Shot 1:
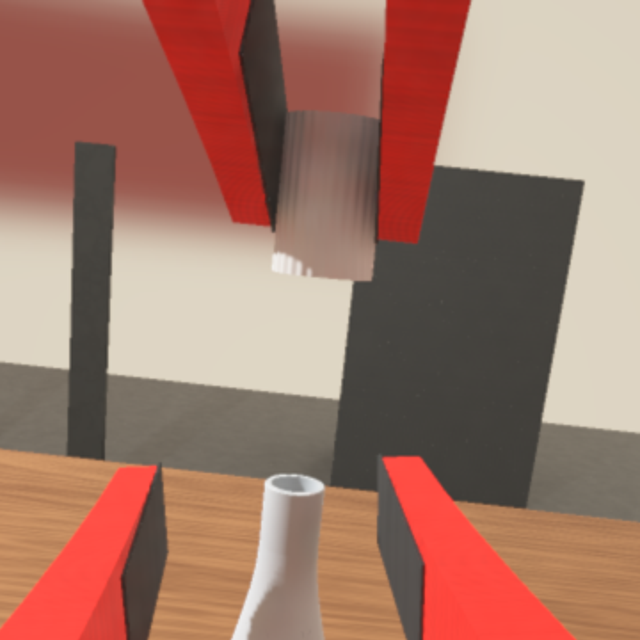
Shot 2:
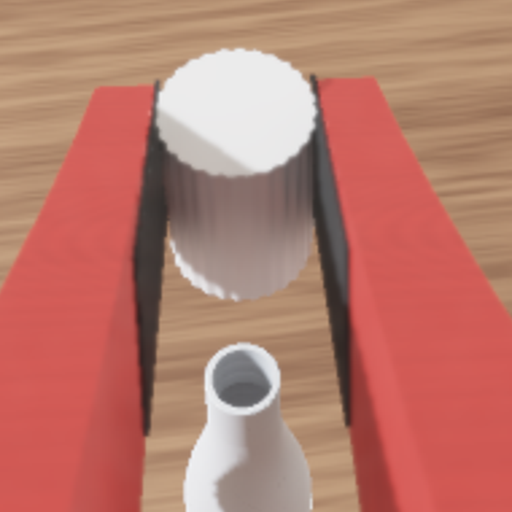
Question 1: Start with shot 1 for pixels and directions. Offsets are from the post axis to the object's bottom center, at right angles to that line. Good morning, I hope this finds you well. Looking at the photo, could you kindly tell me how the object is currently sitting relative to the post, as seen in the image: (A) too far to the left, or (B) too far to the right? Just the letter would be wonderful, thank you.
B
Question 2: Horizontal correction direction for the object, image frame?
left
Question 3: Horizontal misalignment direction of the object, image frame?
right
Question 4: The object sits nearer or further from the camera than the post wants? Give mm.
Further, 0.7 mm.
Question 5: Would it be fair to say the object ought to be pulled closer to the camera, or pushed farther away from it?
pulled
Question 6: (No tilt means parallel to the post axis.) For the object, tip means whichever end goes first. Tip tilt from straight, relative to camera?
2° toward the camera.
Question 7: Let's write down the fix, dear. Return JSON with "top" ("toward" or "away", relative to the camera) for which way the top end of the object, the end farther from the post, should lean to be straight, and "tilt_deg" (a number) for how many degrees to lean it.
{"top": "toward", "tilt_deg": 2}
